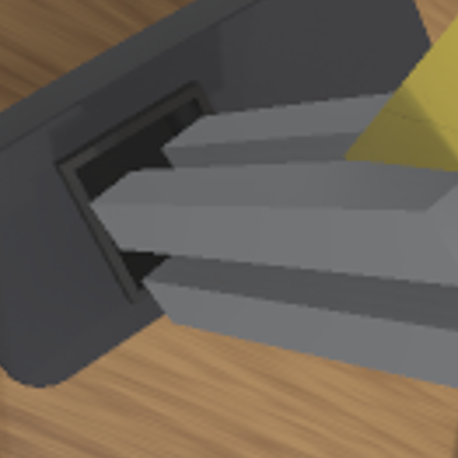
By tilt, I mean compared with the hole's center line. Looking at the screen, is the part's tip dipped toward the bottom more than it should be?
Yes

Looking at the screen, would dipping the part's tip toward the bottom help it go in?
No

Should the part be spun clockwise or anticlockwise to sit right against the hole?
clockwise

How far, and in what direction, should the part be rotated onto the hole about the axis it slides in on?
5 degrees clockwise

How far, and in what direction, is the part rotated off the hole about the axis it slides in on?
5 degrees counterclockwise

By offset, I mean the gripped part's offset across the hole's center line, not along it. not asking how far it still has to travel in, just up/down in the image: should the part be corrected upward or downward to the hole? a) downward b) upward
b

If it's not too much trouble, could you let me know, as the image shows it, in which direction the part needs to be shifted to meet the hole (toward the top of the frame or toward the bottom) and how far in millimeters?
Toward the top of the frame, 2.0 mm

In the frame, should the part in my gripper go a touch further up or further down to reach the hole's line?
up
